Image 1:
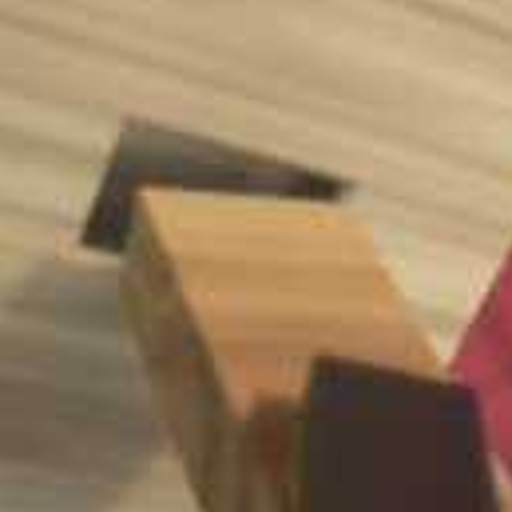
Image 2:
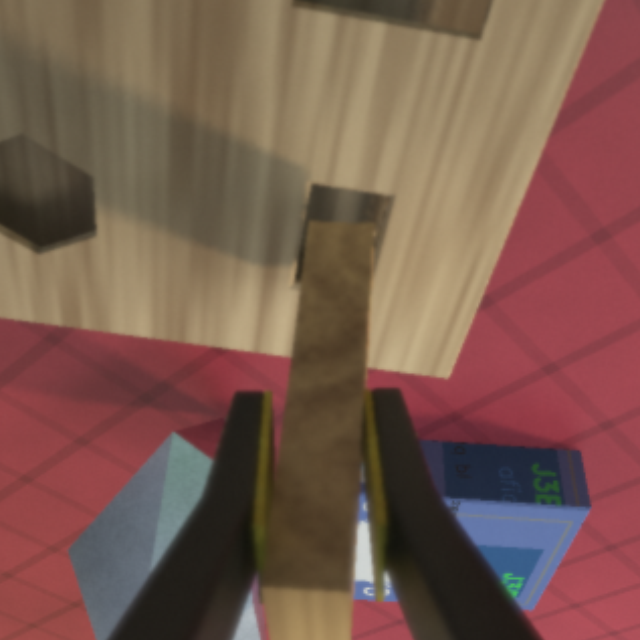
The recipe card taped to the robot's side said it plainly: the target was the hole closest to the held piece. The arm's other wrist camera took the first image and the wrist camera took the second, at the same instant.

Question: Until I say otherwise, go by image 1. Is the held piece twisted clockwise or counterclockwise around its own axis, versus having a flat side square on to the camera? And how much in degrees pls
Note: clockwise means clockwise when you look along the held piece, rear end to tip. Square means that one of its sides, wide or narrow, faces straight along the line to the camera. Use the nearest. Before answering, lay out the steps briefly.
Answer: Across its tip, its midline runs from x=127, y=241 to x=333, y=255
Square to the camera, that would run from x=135, y=296 to x=332, y=200
So it's rolled about 35° clockwise
Answer: Clockwise, 35 deg
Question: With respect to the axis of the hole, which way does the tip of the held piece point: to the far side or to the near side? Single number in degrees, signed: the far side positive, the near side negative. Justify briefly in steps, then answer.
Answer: If it were straight, the held piece would be seen about 34° from end-on
It's seen about 37° from end-on
Its rear end leans 37 - 34 = 3° to the far side, so its tip points to the near side
Answer: -3
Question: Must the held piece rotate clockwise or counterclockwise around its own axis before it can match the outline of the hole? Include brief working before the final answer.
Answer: Across its tip, its midline runs from x=127, y=241 to x=333, y=255
Matched to the hole, that would run from x=132, y=224 to x=327, y=270
So it's rolled about 10° counterclockwise
Answer: Clockwise
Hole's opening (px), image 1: x=214, y=221
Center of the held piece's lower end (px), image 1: x=233, y=248
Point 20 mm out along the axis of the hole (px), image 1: x=279, y=359
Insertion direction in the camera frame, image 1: [-0.30, -0.64, 0.71]
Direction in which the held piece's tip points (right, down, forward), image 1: [-0.32, -0.67, 0.67]
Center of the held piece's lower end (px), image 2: x=341, y=267
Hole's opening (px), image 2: x=339, y=244
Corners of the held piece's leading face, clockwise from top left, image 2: x=309, y=221, x=374, y=223, x=371, y=309, x=312, y=306
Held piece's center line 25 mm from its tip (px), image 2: x=330, y=393
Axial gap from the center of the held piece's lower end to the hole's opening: 5.2 mm
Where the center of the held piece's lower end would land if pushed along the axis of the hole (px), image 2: x=342, y=245
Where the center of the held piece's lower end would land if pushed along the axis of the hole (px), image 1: x=217, y=215
